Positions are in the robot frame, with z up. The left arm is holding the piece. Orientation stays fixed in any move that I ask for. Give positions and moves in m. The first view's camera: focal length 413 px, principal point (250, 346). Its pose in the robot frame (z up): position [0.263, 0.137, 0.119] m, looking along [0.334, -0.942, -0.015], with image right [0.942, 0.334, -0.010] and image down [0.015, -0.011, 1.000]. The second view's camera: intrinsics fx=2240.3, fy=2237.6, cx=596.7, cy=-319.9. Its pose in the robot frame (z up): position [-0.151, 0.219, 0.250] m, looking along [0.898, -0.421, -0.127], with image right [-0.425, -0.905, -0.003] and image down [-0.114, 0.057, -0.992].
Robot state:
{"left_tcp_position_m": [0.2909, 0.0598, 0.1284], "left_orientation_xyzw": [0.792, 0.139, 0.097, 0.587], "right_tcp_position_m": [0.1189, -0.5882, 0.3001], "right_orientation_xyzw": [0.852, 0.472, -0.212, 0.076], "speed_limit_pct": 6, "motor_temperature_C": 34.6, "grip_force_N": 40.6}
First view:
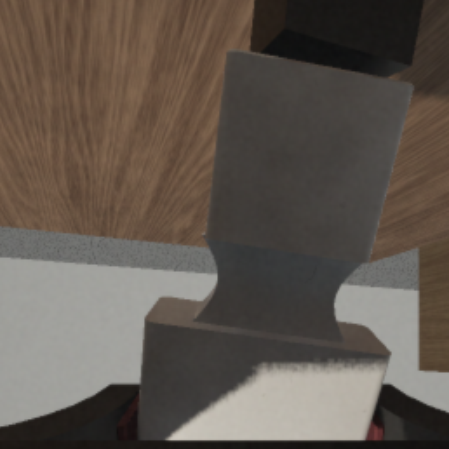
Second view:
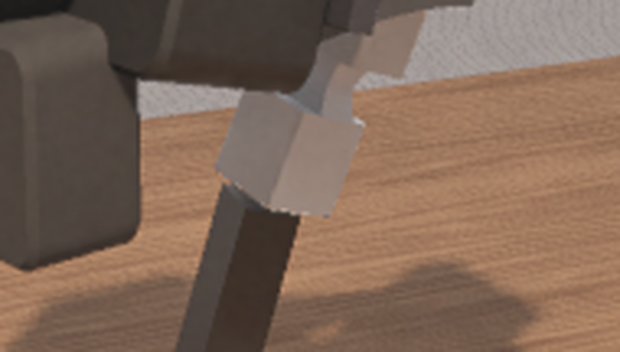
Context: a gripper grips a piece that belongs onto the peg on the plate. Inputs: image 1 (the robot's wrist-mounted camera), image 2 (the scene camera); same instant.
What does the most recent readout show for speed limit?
6%
